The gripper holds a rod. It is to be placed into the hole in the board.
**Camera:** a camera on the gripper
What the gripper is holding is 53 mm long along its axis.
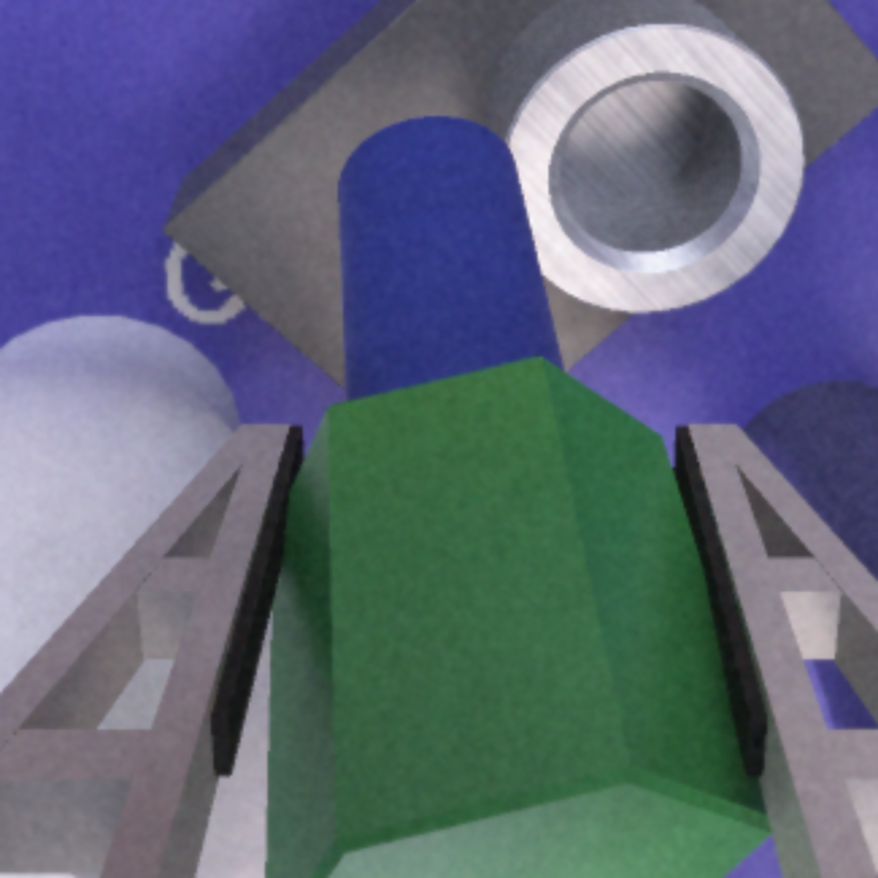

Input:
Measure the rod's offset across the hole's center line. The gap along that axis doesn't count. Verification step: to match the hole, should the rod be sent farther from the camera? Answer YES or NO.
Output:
YES

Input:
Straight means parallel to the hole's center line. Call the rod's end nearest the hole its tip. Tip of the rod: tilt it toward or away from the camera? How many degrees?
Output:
Away, 20°
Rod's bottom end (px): (428, 184)
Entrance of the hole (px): (655, 174)
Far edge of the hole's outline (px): (680, 254)
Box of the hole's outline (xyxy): [562, 86, 746, 259]
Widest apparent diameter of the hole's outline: 188 px
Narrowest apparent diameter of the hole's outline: 168 px
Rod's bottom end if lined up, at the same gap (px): (667, 196)
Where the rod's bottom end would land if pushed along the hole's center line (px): (426, 162)
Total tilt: 20 degrees
